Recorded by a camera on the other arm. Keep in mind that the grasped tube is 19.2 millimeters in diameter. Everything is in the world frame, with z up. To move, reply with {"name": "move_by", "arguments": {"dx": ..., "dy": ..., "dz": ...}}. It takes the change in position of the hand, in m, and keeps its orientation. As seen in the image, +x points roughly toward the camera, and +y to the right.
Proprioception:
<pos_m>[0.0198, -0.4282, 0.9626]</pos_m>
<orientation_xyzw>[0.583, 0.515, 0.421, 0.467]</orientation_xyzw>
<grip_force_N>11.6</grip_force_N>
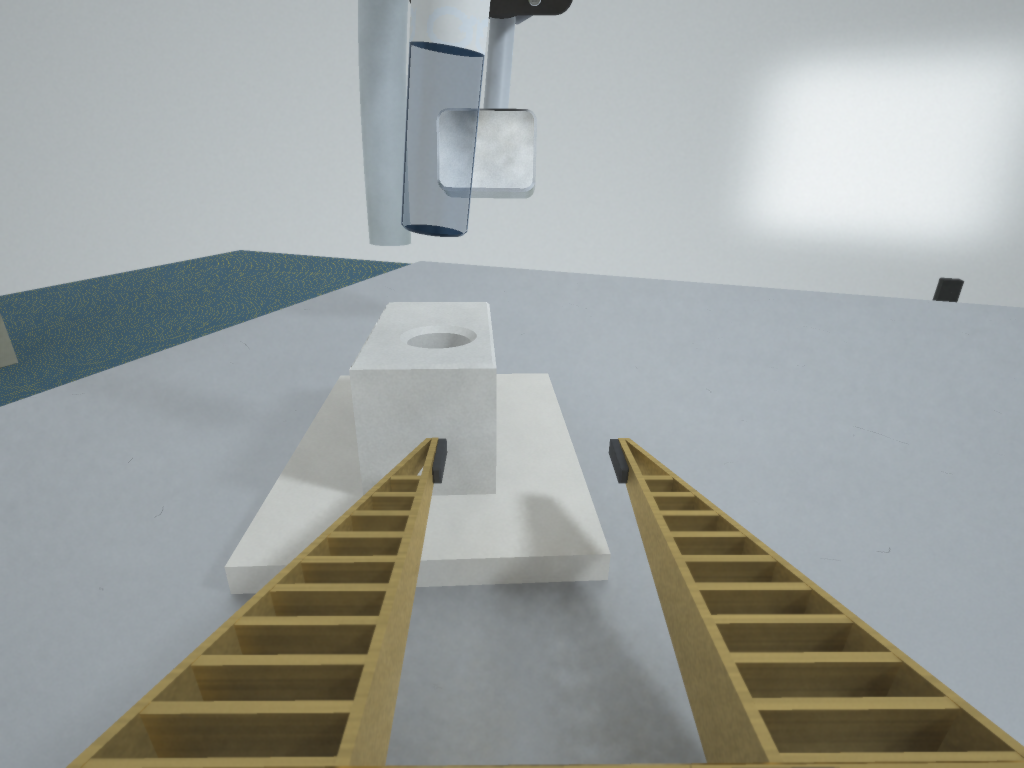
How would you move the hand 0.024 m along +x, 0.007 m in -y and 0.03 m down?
{"name": "move_by", "arguments": {"dx": 0.0240, "dy": -0.0070, "dz": -0.0300}}
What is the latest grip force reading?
11.6 N
